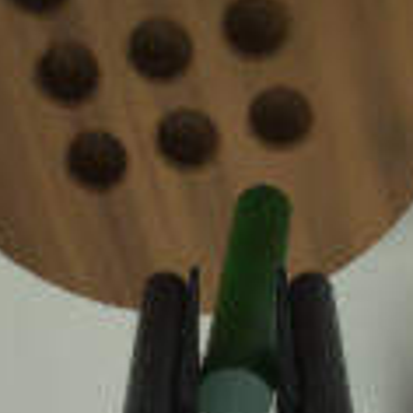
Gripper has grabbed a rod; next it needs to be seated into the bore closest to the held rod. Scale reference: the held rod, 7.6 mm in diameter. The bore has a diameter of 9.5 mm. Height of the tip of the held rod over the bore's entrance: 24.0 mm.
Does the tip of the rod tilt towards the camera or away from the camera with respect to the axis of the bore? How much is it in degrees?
Towards, 1°

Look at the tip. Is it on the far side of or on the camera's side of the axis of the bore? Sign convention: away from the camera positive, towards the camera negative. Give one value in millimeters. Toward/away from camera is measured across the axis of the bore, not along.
4.3

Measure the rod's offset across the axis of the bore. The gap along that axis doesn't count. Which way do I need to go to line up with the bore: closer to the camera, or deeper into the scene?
Closer to the camera.

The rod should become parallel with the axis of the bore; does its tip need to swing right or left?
Left

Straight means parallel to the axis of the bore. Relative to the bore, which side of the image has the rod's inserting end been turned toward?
Right

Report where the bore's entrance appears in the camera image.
[281, 118]

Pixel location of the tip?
[263, 210]

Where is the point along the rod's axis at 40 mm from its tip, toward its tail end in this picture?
[236, 385]

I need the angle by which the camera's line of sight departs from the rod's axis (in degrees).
26°

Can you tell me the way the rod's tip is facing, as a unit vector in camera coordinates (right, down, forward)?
[0.09, -0.42, 0.90]

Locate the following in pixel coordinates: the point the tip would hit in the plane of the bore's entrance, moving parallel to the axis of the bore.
[266, 144]

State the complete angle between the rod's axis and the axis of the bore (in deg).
3°
